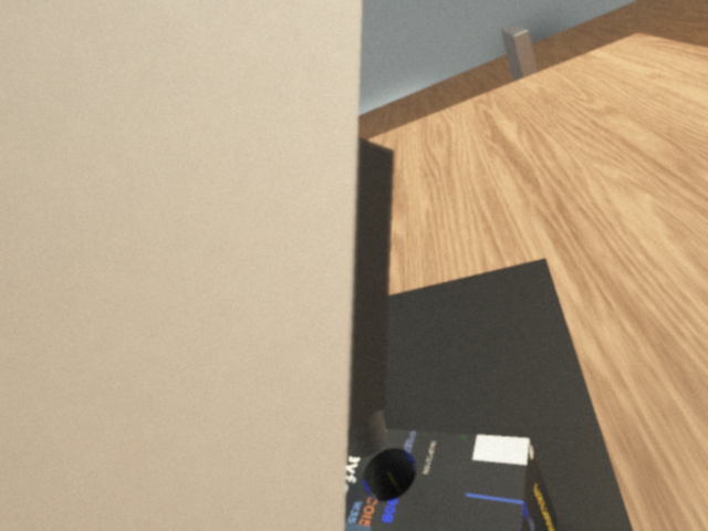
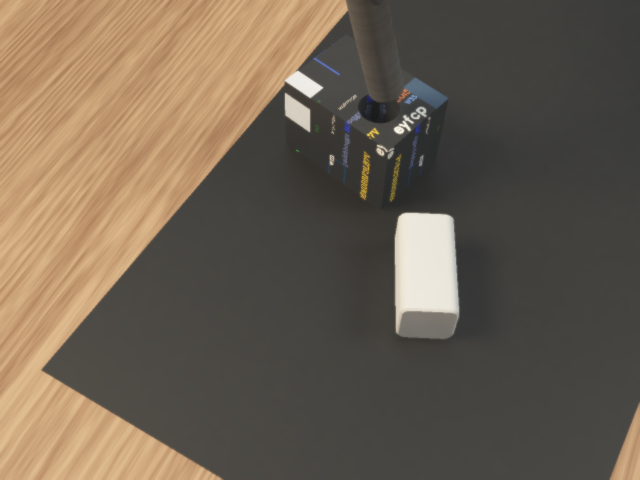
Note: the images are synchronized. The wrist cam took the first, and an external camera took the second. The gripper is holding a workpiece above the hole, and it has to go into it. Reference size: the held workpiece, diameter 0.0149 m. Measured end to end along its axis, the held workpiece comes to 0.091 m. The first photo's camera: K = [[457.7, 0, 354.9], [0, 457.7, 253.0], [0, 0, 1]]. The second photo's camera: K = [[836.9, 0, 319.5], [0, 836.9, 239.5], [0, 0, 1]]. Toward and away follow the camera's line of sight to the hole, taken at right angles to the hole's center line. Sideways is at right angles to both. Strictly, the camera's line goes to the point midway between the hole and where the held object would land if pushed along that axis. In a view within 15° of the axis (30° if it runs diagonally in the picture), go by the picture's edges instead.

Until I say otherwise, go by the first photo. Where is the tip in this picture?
(363, 443)

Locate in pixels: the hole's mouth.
(389, 473)

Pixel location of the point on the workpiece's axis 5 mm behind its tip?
(360, 430)

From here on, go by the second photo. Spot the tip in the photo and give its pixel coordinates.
(386, 91)

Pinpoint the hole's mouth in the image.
(378, 107)

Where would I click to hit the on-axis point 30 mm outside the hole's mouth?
(384, 54)

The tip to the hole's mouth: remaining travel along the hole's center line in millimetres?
12.9 mm

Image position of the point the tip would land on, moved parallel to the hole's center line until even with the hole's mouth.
(384, 113)

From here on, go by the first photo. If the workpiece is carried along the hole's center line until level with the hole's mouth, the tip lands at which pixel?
(379, 469)

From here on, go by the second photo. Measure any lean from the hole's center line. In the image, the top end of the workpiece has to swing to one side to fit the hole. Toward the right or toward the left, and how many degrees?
Toward the right, 13°

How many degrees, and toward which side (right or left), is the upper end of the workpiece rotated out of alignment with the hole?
13° to the left

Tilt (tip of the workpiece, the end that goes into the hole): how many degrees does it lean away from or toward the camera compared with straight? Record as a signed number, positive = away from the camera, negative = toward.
4°

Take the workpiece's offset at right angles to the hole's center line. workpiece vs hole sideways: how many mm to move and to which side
2.5 mm, left

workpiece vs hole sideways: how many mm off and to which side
2.5 mm, right

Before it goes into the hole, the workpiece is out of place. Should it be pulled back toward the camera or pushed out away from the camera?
Pushed out
